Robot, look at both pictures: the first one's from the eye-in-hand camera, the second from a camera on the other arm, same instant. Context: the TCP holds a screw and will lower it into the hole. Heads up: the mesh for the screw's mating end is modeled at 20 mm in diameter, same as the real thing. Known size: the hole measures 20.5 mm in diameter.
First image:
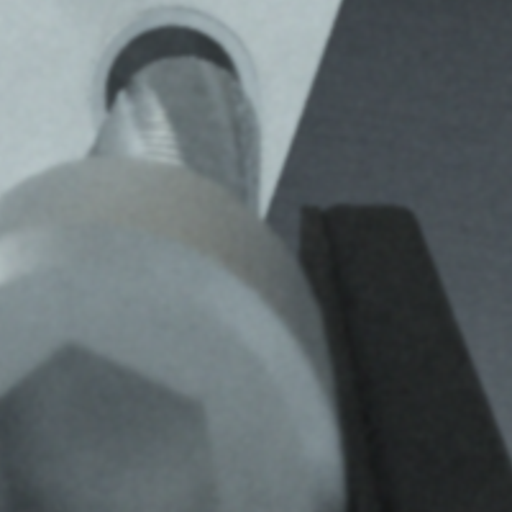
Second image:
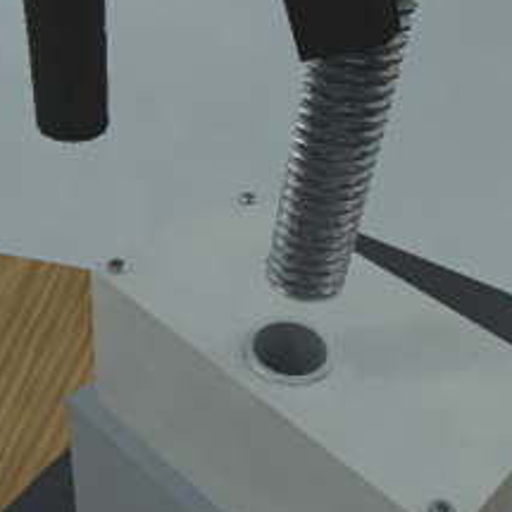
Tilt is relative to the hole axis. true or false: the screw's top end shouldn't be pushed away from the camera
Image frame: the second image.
true
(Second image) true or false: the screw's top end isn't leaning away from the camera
false
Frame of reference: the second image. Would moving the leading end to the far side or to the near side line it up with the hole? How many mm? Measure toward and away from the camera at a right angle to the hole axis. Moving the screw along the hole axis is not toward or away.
0 mm
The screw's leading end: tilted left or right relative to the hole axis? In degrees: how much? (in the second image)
left, 1°
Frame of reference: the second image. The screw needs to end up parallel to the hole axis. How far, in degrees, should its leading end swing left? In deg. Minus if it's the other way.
-1
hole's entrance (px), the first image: (173, 96)
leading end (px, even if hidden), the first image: (184, 132)
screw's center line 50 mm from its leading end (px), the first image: (152, 257)
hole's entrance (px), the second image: (289, 347)
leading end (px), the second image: (303, 281)
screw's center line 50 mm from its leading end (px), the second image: (349, 81)
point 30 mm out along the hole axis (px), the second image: (307, 259)
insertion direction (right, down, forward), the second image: [-0.08, 0.74, 0.67]
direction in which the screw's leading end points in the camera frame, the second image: [-0.13, 0.81, 0.57]
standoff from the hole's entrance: 23 mm
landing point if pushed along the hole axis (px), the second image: (290, 348)
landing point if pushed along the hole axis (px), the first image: (173, 95)
